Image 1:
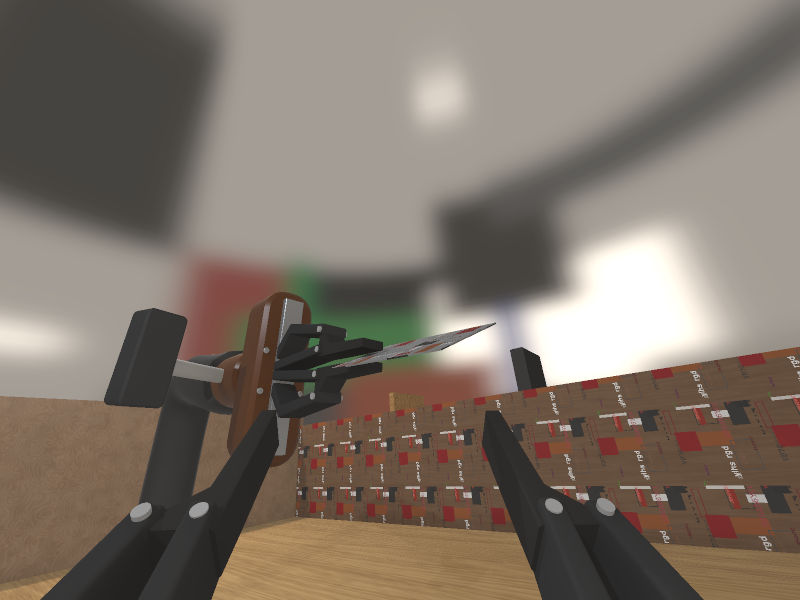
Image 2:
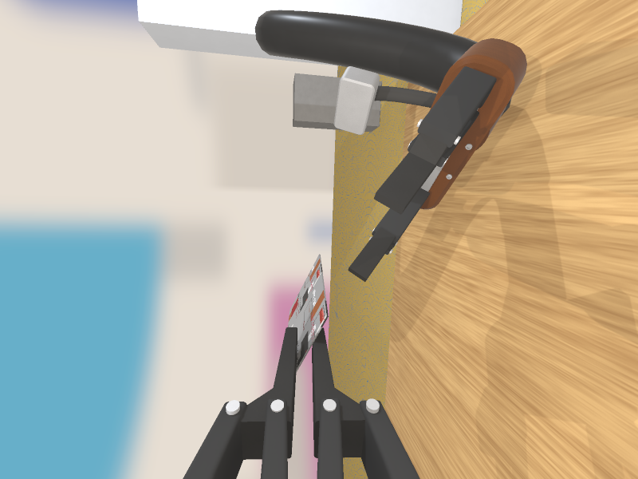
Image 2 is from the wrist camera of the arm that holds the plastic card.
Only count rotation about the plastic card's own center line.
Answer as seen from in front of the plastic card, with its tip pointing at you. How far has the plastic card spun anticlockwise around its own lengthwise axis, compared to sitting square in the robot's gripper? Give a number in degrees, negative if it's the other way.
+25

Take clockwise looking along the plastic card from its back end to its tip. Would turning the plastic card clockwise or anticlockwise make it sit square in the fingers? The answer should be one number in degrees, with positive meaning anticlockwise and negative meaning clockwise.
+25

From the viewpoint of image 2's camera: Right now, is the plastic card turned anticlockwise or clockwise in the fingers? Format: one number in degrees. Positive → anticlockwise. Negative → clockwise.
-25
